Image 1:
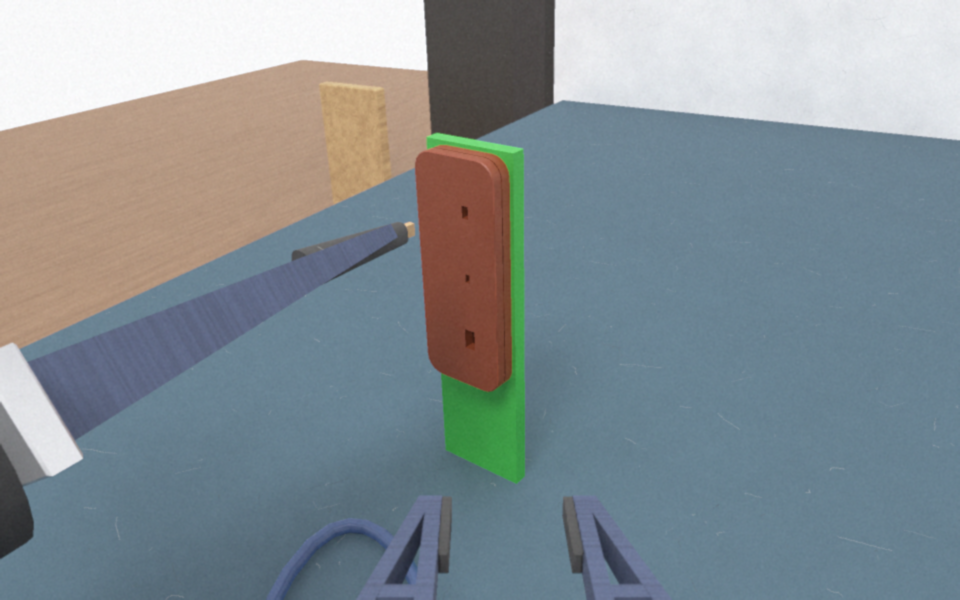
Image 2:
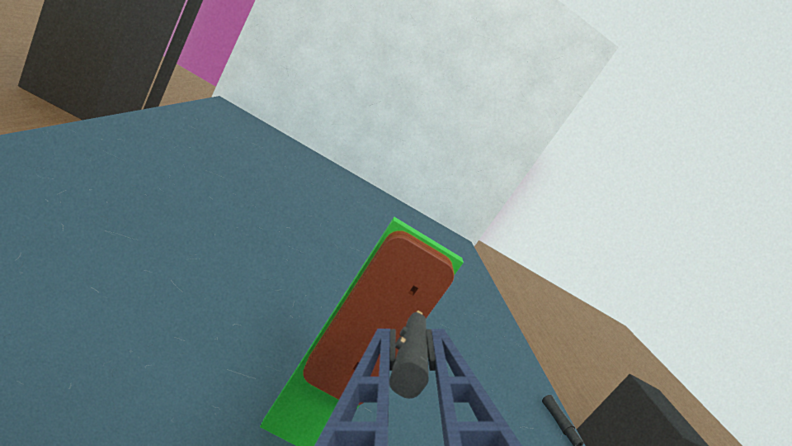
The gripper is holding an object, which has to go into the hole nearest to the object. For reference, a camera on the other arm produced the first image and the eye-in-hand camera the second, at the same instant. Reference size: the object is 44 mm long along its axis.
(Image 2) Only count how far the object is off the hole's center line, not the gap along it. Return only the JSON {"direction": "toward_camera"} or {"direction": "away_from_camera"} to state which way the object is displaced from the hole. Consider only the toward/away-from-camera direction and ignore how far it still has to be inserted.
{"direction": "toward_camera"}
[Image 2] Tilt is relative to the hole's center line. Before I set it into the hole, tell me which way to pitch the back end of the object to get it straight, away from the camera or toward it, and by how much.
Away from the camera by 3.1°
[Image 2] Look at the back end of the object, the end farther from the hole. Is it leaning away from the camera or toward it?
Toward it
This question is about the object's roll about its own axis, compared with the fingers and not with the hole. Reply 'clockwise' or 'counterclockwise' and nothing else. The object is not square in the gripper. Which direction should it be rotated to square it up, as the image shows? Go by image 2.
counterclockwise
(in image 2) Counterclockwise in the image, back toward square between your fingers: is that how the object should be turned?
Yes
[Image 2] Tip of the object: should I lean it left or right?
Left.
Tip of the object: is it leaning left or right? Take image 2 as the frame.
Right.
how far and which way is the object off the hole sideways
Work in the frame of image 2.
2 mm right
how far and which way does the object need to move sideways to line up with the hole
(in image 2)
2 mm left
